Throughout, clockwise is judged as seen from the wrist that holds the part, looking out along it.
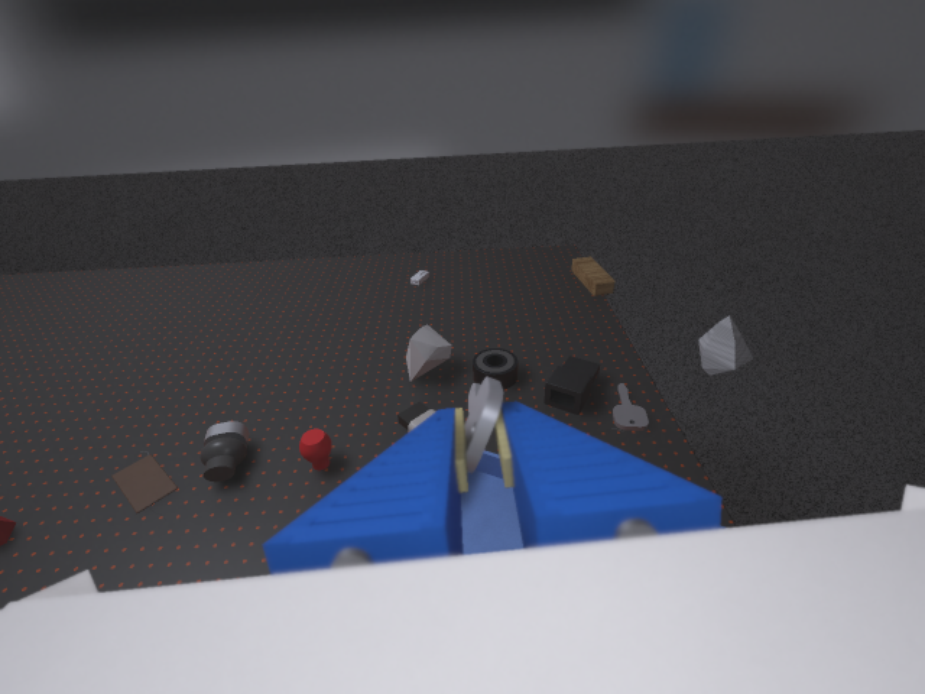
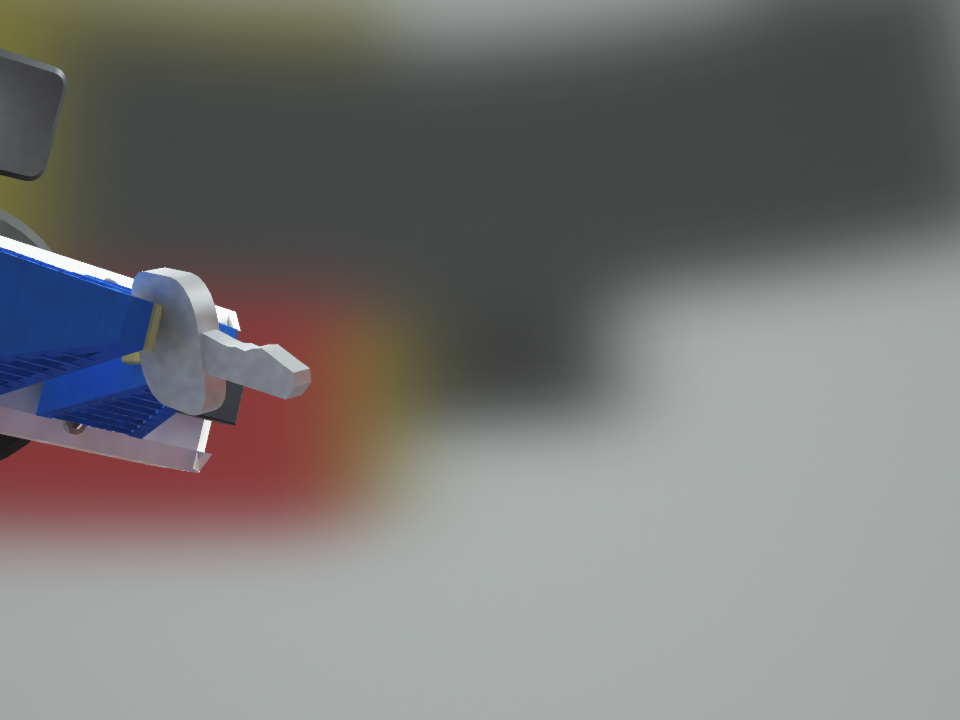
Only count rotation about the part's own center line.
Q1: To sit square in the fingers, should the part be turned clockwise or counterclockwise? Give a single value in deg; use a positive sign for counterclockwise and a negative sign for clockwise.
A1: 27

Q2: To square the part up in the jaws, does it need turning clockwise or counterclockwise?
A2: Counterclockwise
